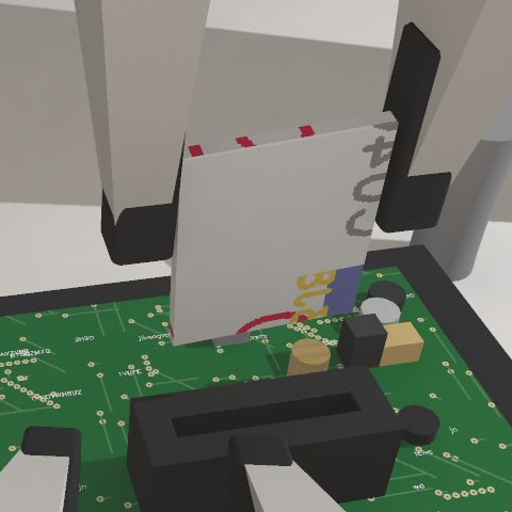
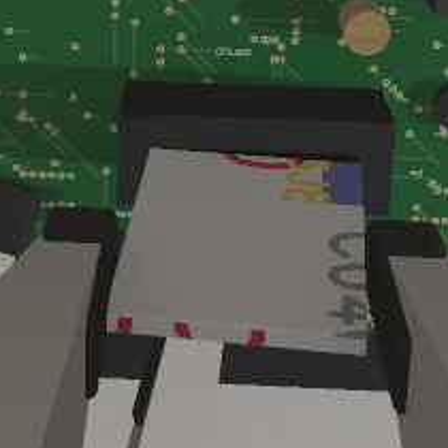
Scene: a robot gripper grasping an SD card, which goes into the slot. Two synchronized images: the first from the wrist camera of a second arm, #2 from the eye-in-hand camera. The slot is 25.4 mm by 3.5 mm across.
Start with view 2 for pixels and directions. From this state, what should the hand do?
Swing the SD card's rear end 6 degrees right and 8 degrees towards the camera, pivoting on its leading end. Move the SD card 4.9 mm away from the camera. Then push it straight in.
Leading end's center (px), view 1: [260, 323]
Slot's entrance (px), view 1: [265, 413]
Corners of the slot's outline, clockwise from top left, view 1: [170, 417], [349, 391], [360, 409], [177, 436]
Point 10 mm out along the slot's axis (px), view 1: [275, 359]
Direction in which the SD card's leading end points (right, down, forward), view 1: [0.05, 0.66, 0.75]
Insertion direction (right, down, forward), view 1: [0.00, 0.77, 0.64]
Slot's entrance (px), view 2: [253, 165]
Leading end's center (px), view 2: [254, 163]
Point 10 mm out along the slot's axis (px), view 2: [256, 196]
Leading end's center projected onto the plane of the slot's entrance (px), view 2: [251, 128]
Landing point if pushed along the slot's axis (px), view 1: [250, 388]
